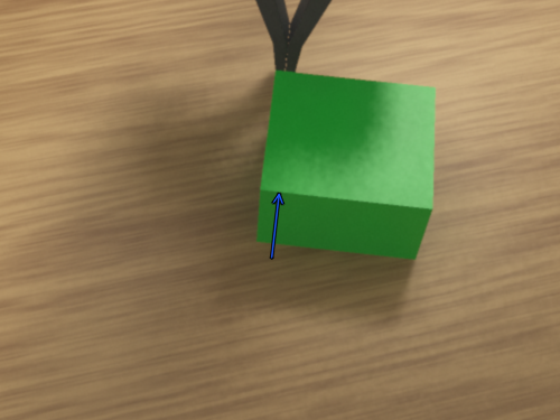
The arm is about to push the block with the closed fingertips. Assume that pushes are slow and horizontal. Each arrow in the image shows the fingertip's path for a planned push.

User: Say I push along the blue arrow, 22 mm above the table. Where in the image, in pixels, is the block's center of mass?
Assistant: (345, 164)

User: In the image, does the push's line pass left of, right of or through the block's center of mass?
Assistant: Left of it

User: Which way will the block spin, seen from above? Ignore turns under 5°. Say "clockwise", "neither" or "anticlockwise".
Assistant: clockwise
